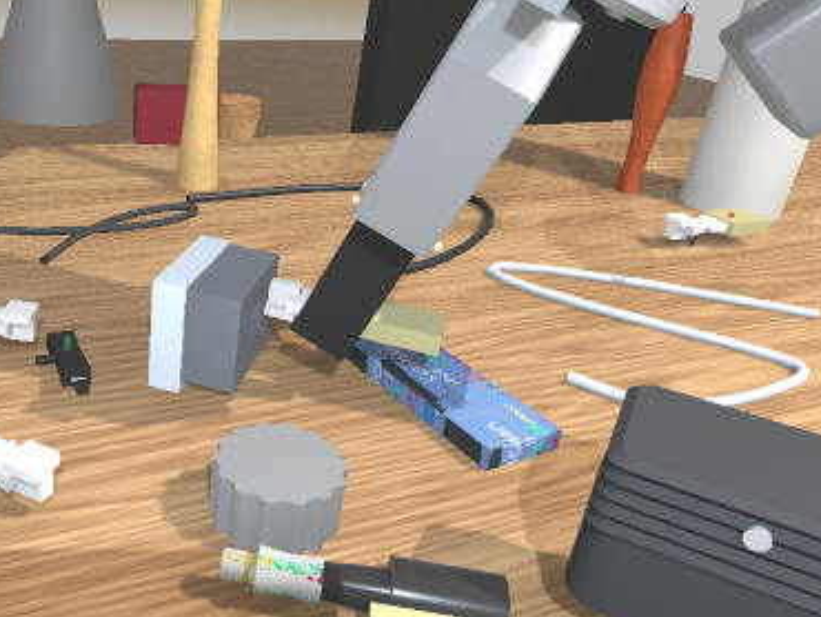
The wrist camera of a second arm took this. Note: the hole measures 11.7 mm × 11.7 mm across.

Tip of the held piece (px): [270, 293]
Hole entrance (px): [255, 319]
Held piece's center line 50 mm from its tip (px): [419, 329]
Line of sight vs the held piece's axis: 78°
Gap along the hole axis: 1.2 mm
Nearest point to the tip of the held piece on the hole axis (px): [259, 319]
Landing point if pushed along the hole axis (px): [266, 293]
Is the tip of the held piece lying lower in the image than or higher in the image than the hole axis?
Higher
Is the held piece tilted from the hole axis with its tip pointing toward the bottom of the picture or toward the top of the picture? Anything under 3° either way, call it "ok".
ok
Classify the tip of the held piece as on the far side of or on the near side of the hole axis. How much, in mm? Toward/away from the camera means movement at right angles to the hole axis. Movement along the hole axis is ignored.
Unclear from this view: probably between 3.0 mm to the far side and 17.0 mm to the far side. I'd look again from closer, or from another side.
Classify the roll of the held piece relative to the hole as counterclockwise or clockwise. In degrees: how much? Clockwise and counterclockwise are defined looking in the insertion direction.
Hard to tell from this view: somewhere between 29° clockwise and 4° counterclockwise. I'd look again from closer, or from another side.
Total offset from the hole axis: 12.2 mm
